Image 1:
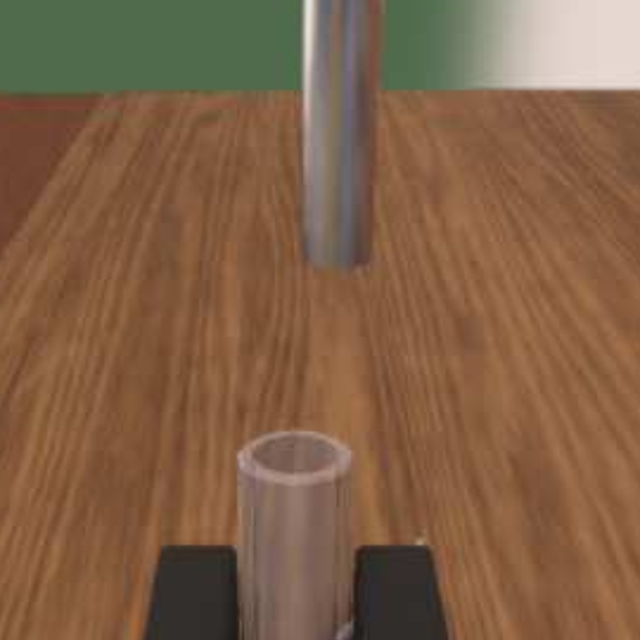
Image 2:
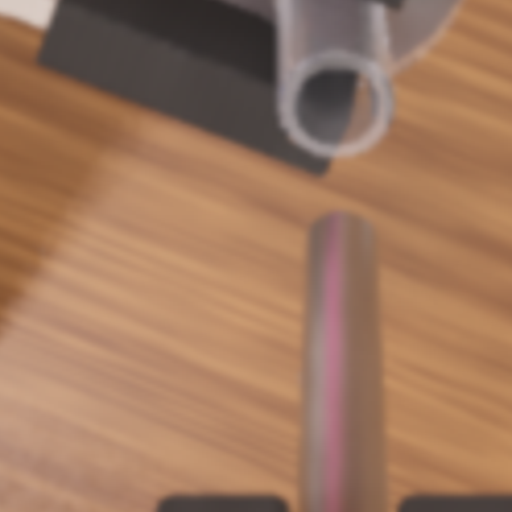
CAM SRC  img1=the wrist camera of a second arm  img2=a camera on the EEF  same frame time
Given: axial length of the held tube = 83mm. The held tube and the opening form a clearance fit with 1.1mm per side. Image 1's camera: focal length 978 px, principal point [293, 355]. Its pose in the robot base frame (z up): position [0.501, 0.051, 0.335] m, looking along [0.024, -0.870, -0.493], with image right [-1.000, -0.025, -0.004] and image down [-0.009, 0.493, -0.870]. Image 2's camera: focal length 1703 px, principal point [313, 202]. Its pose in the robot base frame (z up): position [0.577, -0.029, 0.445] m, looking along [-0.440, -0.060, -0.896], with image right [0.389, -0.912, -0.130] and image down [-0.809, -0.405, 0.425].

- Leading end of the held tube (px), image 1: [336, 258]
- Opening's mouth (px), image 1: [295, 453]
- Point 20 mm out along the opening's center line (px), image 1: [296, 280]
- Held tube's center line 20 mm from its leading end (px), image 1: [341, 59]
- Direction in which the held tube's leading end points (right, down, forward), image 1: [-0.01, 0.93, 0.37]
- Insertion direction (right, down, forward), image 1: [0.00, 0.94, 0.35]
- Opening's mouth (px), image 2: [336, 107]
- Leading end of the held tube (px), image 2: [341, 243]
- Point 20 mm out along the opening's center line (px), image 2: [342, 193]
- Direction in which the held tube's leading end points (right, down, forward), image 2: [0.01, -0.48, 0.88]
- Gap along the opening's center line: 22.0 mm
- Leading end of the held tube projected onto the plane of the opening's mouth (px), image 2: [335, 143]
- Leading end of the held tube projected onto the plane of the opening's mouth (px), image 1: [333, 447]
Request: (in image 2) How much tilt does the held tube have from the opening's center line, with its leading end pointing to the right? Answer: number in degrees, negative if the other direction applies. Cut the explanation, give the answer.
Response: 1
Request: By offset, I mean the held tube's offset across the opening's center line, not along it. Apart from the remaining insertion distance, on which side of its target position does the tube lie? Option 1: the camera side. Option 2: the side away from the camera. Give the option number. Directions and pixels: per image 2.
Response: 2
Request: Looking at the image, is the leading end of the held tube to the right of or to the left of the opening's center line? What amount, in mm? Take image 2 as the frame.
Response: Left, 0.3 mm
